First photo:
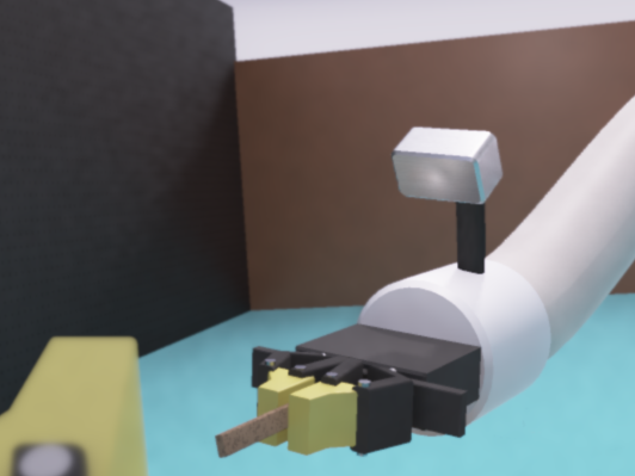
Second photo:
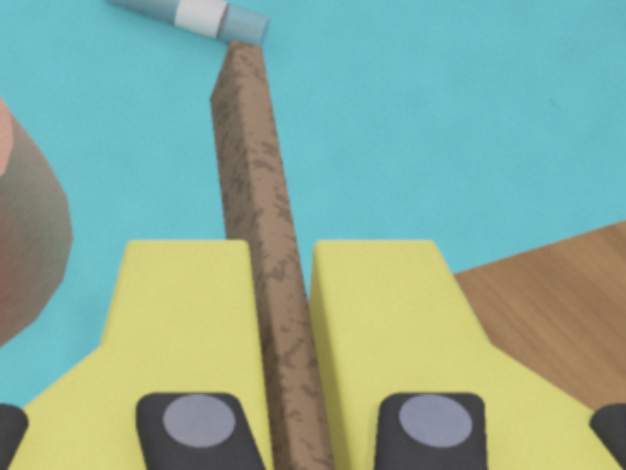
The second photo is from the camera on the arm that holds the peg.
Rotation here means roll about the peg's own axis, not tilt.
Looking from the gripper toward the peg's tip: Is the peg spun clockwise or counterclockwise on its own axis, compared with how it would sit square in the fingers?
Clockwise
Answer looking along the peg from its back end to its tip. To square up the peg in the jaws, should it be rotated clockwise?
No
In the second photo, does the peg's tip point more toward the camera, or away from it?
Away
